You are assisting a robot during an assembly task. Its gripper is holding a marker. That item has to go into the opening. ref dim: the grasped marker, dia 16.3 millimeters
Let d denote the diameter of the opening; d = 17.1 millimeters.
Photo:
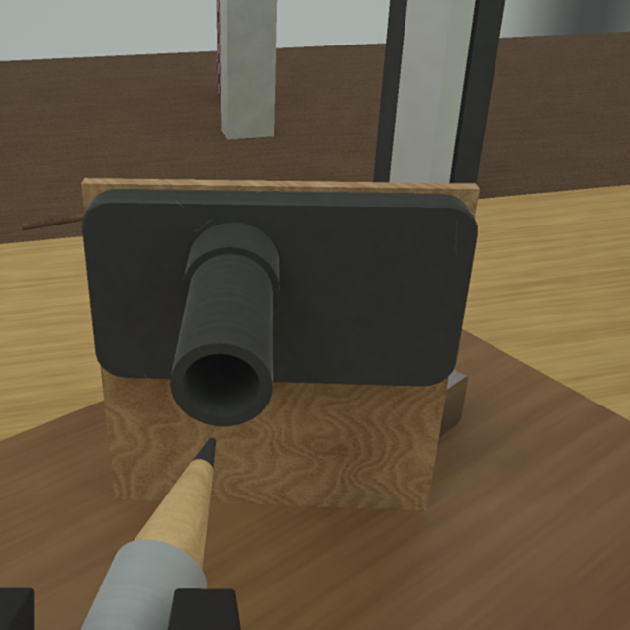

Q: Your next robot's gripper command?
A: Swing the marker's tail end 10 degrees right, pivoting on its leading end. Shift the marker 0.8 mm right and 7.0 mm to the near side. Then slide it straight in.
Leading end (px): (212, 440)
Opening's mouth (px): (221, 386)
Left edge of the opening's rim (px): (182, 382)
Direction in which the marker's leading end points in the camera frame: [0.23, -0.42, 0.88]
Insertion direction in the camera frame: [0.05, -0.44, 0.89]
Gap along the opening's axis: 9.5 mm
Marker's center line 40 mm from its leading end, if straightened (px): (193, 612)
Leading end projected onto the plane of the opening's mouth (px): (215, 411)
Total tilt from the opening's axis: 10 degrees
